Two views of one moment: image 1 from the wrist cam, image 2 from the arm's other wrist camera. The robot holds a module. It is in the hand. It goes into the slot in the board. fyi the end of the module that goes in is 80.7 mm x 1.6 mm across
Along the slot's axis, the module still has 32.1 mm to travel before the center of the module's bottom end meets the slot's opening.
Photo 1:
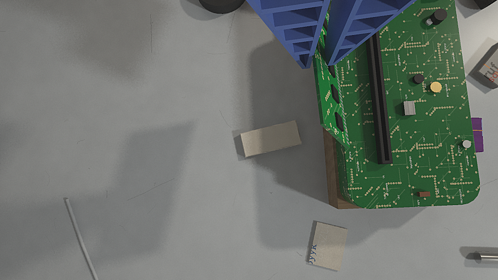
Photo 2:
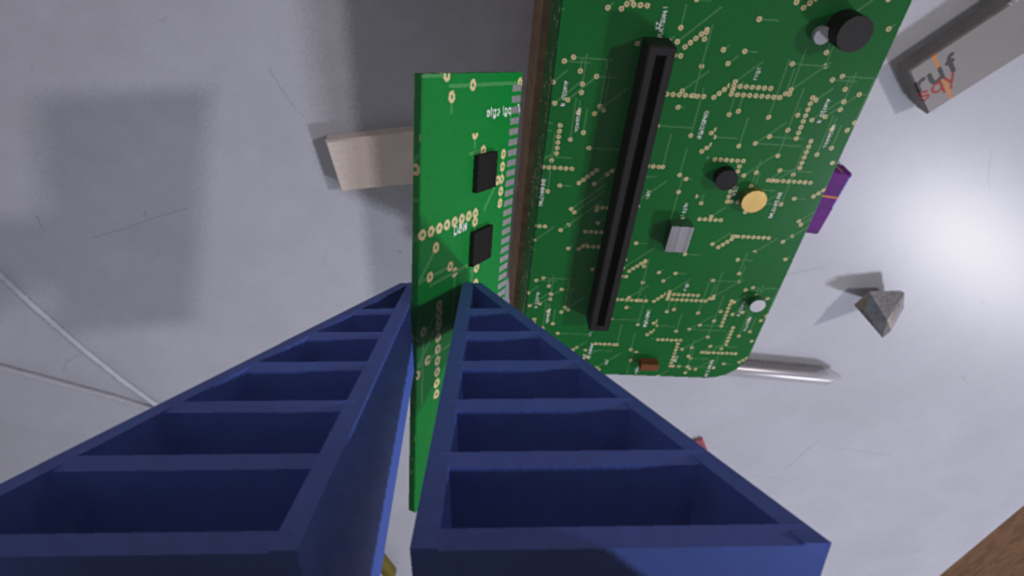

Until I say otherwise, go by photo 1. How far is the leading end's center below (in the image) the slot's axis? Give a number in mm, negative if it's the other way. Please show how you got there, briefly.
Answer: Leading end at (336,75), slot at (380,93)
Gap along the axis ≈ 32.1 mm
Pushed straight in, it lands at (325,91)
Its miss has a component of 2.5 px toward the top of the picture
Scale that way ≈ 1.59 px/mm
Offset = 2.5 / 1.59 = 1.6 mm
Final answer: -1.6

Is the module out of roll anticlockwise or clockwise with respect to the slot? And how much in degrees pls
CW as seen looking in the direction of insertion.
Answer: 4° anticlockwise

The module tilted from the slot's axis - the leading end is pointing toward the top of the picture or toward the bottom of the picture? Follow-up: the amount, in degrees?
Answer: 13° down

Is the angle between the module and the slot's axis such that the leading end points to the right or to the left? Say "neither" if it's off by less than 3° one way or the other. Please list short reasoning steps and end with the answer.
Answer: Leading end at (336,75)
20 mm back along its center line: (322,54)
If it were straight, that would be at (346,60)
The difference has a component of 22.4 px to the left
At about 2.24 px/mm, that's 22.4 / 2.24 = 10.0 mm
Its back end leans asin(10.0 / 20) = 30° that way, so its leading end points to the right
Final answer: Right
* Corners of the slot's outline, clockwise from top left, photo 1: (371,32), (375,31), (389,158), (385,158)
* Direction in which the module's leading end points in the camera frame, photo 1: [0.55, 0.31, 0.77]
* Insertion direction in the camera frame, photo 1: [0.07, 0.11, 0.99]
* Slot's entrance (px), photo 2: (625,213)
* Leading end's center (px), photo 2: (504,270)
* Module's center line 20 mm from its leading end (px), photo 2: (454,301)
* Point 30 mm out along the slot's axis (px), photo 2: (648,283)
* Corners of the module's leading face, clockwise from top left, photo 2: (515,81), (522,82), (495,420), (489,418)
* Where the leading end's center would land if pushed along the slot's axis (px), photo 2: (502,195)
